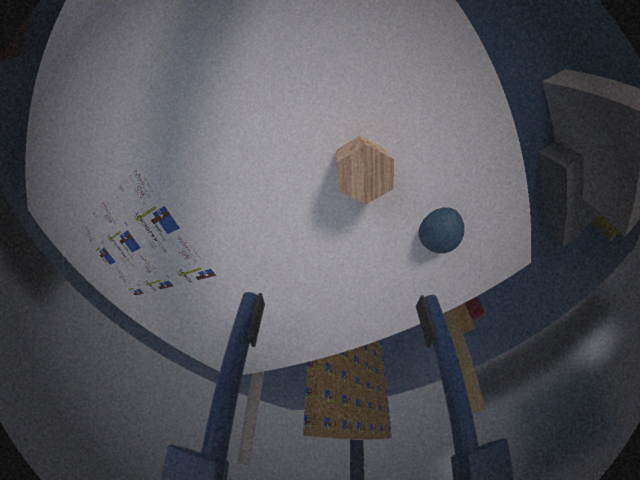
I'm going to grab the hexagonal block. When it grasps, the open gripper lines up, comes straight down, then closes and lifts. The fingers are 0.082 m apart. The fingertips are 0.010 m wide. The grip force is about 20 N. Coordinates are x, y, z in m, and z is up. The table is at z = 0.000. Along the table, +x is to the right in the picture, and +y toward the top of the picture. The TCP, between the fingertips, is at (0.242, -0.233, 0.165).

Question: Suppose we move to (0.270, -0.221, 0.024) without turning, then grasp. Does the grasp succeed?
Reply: Yes

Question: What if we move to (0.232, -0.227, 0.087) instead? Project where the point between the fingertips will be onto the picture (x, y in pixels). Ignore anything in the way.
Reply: (325, 212)

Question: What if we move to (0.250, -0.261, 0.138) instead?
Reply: (349, 296)

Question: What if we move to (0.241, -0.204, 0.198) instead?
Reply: (346, 328)

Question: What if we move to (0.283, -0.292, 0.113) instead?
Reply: (381, 296)
